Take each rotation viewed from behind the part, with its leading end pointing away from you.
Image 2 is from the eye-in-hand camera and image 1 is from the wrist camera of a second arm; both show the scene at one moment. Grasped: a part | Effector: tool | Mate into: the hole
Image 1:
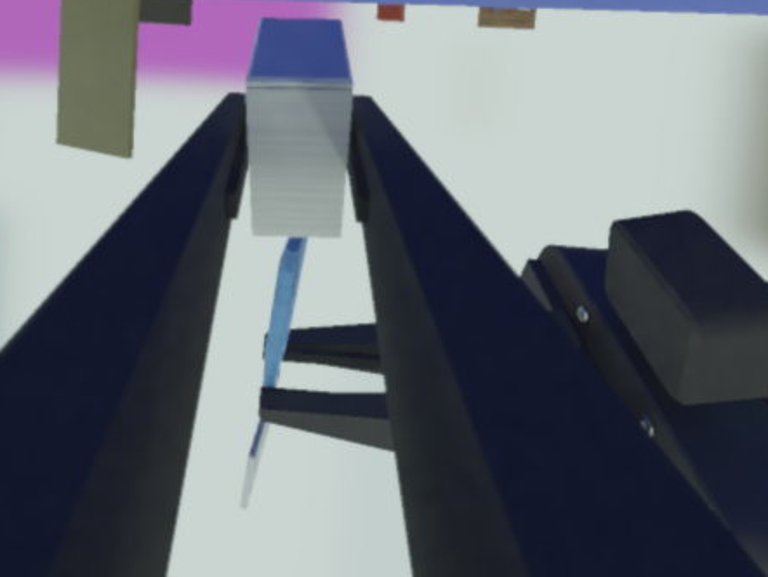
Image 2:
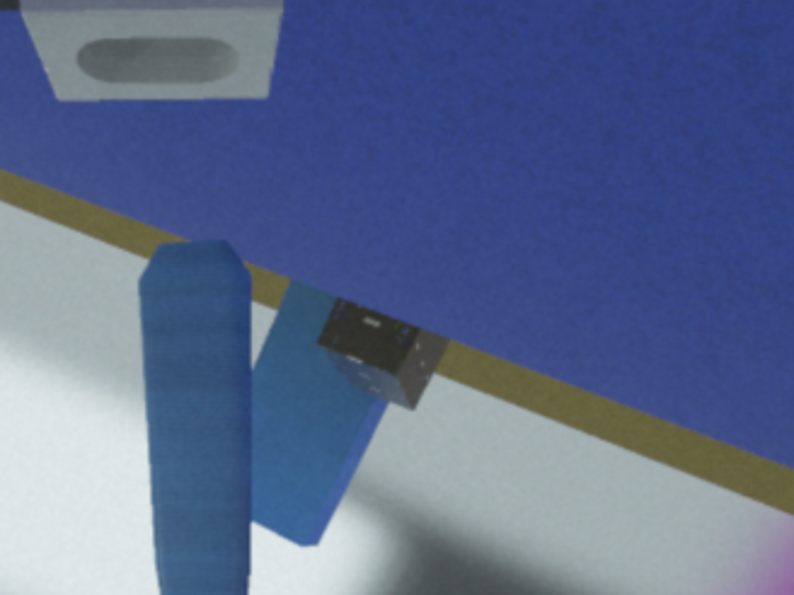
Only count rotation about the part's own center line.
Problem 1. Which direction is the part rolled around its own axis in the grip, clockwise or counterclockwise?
counterclockwise

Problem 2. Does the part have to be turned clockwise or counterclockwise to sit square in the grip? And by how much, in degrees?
13.7 degrees clockwise
